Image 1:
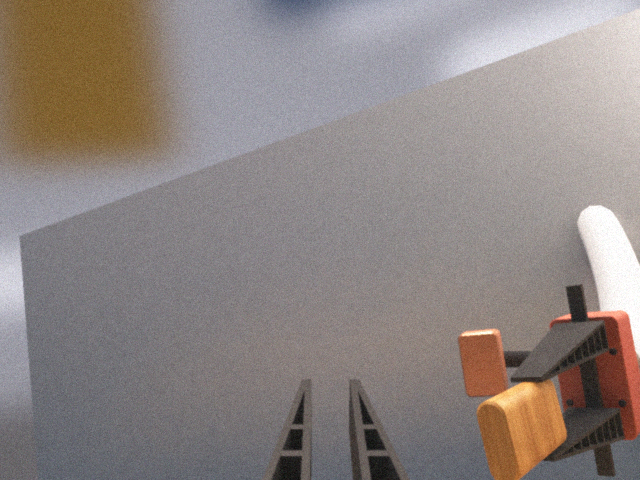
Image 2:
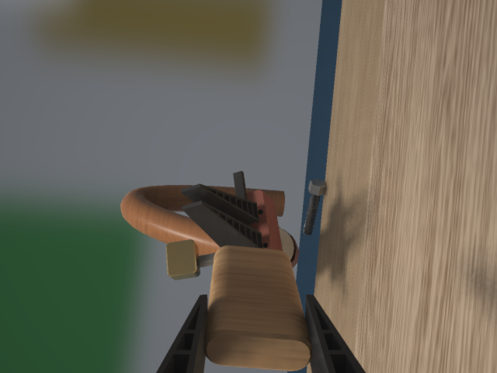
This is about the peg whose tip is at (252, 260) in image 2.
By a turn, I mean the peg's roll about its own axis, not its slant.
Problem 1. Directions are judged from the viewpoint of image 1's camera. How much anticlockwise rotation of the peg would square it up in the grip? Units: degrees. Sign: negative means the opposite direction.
-6

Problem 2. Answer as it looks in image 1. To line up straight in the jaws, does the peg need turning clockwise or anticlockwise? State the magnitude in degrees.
6° clockwise

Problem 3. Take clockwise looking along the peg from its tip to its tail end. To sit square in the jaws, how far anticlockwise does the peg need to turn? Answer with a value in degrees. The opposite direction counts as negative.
-6

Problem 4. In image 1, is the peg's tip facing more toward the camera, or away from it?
Toward

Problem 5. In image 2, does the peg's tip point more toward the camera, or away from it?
Away
